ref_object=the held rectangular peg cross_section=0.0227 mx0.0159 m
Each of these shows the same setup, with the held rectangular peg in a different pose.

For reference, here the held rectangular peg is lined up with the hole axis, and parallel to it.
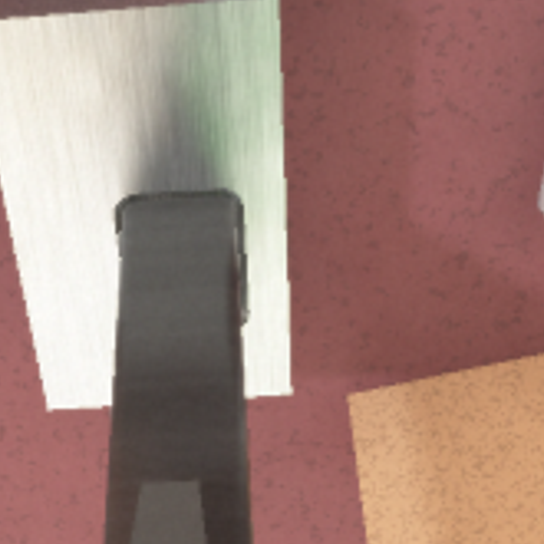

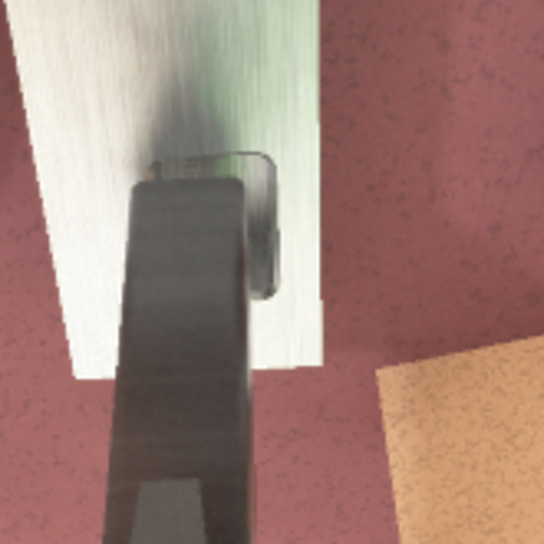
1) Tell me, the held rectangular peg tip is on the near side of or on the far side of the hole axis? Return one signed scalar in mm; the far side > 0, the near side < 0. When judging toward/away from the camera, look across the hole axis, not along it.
1
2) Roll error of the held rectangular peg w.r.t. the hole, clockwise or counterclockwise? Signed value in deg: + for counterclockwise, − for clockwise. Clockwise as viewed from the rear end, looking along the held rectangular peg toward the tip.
0.0
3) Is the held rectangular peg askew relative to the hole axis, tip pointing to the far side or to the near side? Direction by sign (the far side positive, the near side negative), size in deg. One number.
-3.4
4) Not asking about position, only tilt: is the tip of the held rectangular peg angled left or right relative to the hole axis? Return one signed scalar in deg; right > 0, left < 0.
0.7

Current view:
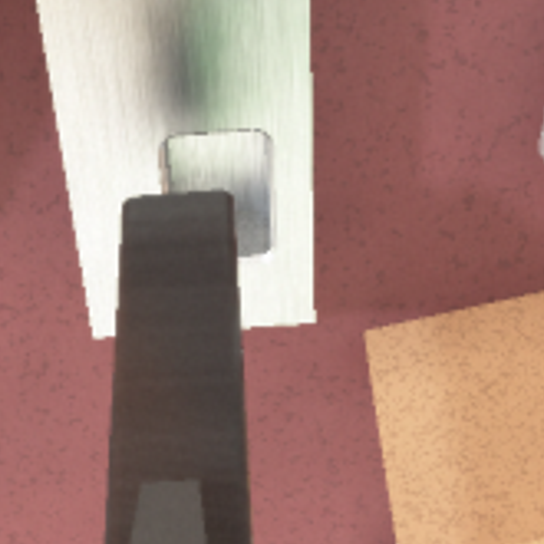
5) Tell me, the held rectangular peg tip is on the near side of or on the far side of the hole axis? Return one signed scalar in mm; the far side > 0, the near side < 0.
-6
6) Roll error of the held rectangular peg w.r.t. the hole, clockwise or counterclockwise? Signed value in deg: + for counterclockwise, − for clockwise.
-0.4
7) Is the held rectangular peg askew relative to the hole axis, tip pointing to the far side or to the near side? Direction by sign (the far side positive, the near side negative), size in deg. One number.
-1.0
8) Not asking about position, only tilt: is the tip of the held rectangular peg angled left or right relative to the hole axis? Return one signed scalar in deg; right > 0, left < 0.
-0.1

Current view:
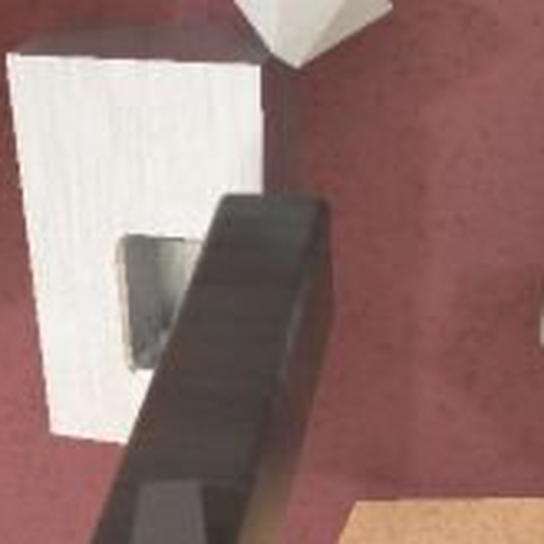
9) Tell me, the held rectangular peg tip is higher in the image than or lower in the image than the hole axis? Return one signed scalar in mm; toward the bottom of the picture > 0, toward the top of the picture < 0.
-14
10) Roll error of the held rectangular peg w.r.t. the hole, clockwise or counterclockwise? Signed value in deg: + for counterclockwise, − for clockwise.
0.0
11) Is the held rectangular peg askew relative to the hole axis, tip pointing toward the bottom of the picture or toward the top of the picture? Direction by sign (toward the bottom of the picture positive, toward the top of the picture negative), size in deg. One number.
-12.5
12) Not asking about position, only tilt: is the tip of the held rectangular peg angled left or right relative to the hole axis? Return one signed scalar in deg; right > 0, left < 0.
-5.5

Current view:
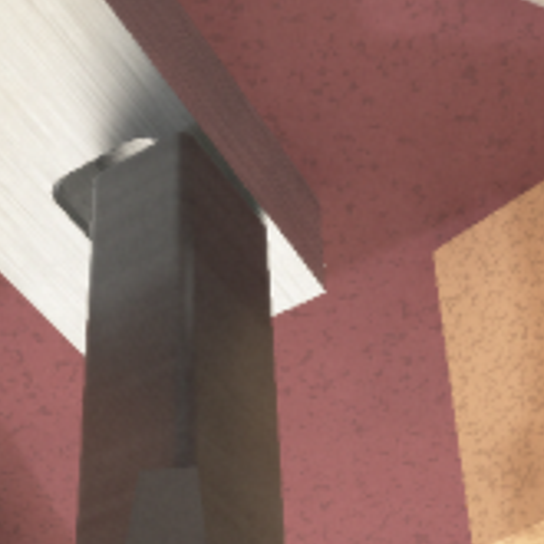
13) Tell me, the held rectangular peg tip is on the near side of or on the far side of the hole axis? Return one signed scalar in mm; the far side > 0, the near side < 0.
-4
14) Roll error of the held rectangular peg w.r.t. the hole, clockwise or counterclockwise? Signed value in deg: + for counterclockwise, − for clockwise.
0.0
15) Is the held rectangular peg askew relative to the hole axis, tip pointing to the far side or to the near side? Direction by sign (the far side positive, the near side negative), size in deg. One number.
-3.0
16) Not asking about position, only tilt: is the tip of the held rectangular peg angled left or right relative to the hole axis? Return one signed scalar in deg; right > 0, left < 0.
-1.9

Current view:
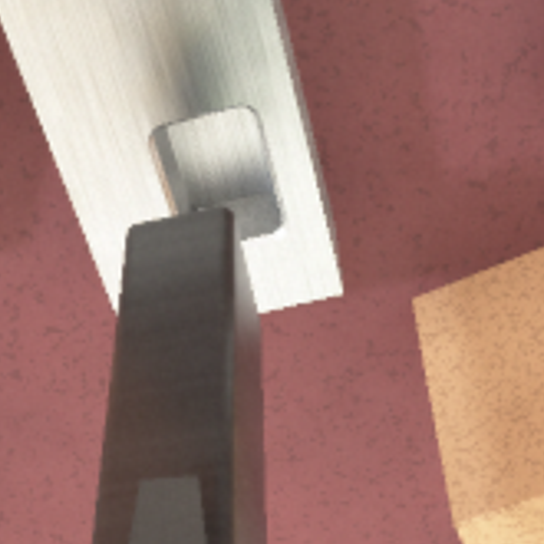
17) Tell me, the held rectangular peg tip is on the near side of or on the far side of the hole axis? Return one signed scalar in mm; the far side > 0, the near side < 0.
1
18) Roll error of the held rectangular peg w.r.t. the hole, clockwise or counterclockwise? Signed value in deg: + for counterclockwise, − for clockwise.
-2.7
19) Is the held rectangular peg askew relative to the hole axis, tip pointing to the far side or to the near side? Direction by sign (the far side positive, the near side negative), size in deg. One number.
0.3
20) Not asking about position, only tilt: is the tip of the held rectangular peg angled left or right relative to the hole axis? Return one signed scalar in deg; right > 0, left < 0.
0.4

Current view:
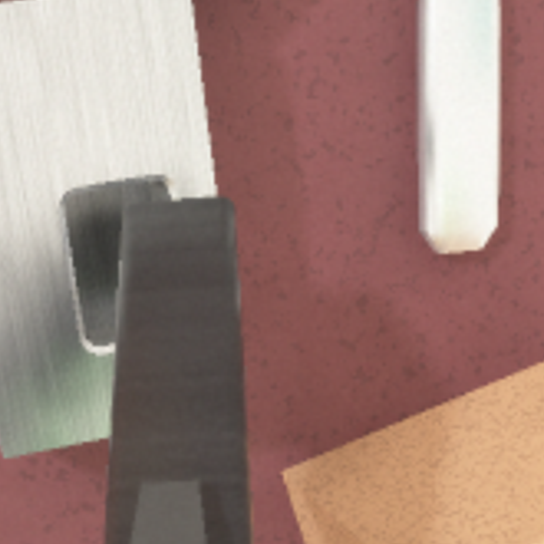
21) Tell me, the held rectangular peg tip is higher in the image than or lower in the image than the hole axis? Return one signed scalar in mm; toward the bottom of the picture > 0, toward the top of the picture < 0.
-1
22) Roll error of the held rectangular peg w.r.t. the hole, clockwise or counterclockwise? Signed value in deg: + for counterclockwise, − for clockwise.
0.0
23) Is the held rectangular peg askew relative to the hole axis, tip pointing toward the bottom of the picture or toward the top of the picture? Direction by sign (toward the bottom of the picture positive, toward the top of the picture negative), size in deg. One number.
-27.7
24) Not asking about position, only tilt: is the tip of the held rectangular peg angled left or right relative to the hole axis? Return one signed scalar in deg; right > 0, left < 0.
12.3

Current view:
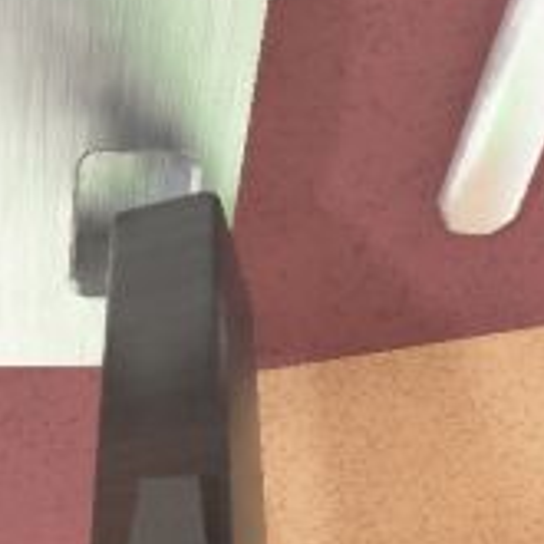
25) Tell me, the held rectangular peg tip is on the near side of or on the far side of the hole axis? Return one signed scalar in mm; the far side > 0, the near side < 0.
3
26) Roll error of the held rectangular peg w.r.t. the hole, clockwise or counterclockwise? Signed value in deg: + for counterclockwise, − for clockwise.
22.5
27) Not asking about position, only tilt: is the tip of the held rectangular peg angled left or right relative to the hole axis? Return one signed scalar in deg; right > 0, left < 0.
8.8
